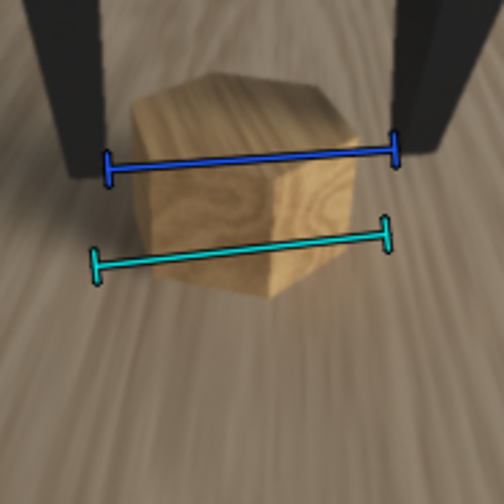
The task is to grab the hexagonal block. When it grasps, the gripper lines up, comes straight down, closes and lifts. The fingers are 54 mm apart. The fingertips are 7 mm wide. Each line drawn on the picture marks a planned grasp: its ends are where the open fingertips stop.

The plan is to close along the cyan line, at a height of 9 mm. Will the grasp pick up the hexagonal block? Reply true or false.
false
